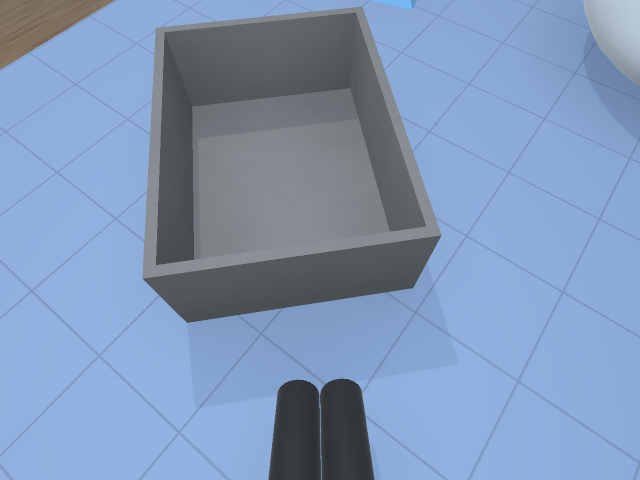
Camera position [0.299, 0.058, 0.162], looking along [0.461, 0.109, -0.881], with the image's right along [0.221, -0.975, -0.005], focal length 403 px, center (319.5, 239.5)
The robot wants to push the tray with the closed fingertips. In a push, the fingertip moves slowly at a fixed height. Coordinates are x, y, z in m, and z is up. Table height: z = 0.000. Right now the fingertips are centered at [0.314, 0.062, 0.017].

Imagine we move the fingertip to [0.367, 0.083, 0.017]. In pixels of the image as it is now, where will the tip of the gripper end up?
[297, 252]

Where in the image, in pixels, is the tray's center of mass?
[281, 162]

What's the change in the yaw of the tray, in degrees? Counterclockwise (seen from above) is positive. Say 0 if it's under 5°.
0

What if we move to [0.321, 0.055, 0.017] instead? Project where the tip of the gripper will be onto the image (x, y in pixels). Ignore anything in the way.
[343, 387]
